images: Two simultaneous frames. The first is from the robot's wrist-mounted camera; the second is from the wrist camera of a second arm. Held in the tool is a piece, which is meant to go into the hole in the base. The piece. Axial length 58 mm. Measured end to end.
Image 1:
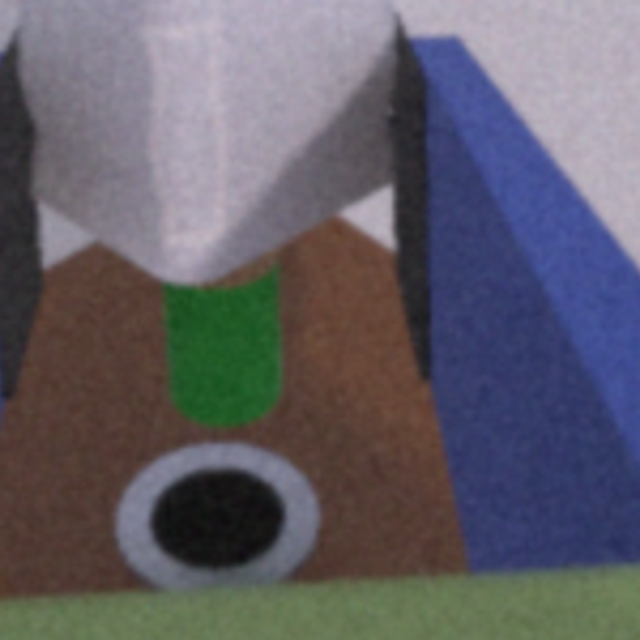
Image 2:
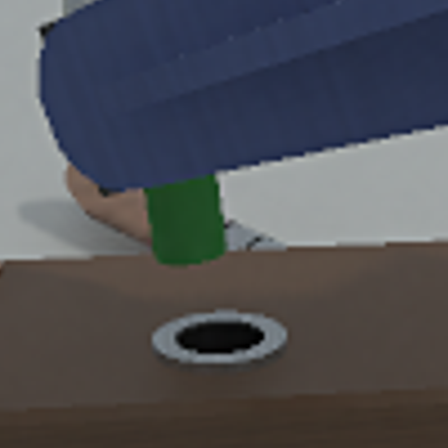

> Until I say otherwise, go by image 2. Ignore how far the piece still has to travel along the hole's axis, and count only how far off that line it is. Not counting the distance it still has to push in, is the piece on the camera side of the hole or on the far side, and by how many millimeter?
On the far side, 3 mm.
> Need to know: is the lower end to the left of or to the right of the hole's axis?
Left
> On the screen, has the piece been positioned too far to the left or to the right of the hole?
It has been positioned too far to the left.
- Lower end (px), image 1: (226, 392)
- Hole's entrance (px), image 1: (217, 517)
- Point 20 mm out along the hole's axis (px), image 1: (208, 308)
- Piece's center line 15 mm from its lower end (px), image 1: (217, 213)
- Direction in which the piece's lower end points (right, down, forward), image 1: [0.00, 0.87, 0.50]
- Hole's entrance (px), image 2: (219, 336)
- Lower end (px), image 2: (191, 254)
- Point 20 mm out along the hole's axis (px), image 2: (211, 157)
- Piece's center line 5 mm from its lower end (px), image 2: (184, 209)
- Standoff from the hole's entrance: 8 mm
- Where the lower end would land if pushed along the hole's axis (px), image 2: (194, 326)
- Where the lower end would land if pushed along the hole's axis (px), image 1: (229, 473)
